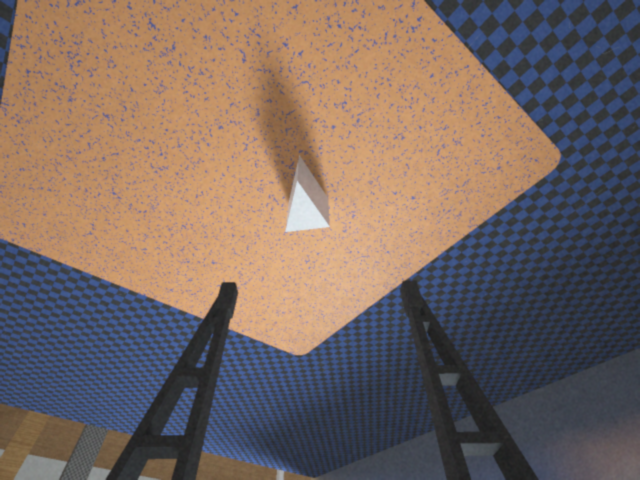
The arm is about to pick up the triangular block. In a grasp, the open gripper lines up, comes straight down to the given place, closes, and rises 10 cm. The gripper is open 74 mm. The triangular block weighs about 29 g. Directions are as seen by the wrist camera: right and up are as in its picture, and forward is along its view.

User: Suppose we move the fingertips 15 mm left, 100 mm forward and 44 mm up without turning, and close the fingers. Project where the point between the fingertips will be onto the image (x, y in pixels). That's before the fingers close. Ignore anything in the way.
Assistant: (299, 209)

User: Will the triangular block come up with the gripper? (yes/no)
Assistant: no
